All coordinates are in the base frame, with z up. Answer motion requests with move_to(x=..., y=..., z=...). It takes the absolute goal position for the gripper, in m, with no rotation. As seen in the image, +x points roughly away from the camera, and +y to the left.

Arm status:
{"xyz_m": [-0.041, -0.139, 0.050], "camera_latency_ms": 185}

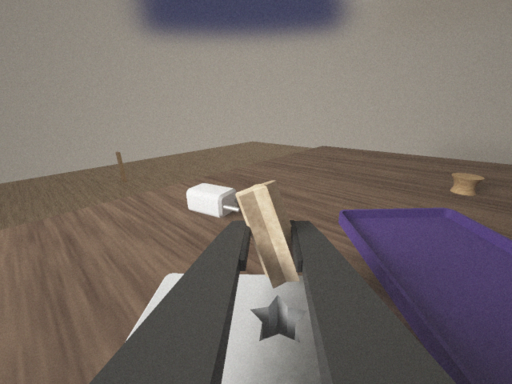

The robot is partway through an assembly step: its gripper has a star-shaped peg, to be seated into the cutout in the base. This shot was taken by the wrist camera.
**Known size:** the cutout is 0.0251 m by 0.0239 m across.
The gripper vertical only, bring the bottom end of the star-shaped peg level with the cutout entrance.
move_to(x=-0.041, y=-0.139, z=0.042)
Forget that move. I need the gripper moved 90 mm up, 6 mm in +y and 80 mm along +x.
move_to(x=0.039, y=-0.133, z=0.140)
